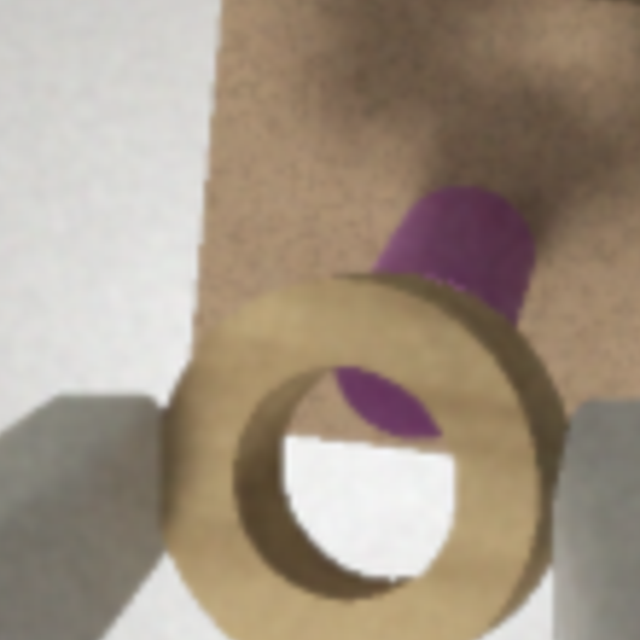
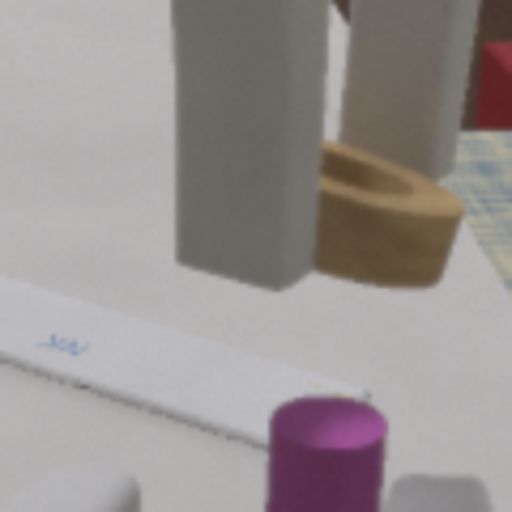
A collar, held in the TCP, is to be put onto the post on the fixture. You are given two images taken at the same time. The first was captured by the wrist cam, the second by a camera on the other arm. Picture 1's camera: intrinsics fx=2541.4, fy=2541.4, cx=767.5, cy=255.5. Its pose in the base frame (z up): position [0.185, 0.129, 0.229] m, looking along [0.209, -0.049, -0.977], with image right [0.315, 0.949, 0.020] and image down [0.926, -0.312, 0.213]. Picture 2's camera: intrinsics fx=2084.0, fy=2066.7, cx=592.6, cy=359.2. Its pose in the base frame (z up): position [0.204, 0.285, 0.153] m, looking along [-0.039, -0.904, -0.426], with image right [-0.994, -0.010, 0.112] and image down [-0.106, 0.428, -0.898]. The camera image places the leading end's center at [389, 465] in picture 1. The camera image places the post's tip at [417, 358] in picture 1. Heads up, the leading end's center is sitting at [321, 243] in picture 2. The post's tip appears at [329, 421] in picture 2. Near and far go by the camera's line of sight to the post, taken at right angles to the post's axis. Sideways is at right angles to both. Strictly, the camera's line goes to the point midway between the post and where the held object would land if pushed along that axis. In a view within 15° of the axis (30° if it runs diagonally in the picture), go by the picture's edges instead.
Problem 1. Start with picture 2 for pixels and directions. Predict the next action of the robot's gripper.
Tilt the collar's back end 13° to the left and 9° nearer to the camera, pivoting on its leading end. Shift the collar 1.9 mm to the right. Then guide it straight on.
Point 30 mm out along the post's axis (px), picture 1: [359, 485]
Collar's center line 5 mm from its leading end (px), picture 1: [360, 477]
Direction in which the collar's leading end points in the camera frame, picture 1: [0.22, -0.06, 0.97]
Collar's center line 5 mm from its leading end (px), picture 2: [336, 196]
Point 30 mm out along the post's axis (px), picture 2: [347, 150]
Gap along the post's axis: 19.8 mm
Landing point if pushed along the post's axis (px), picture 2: [310, 418]
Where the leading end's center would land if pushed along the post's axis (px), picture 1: [424, 384]
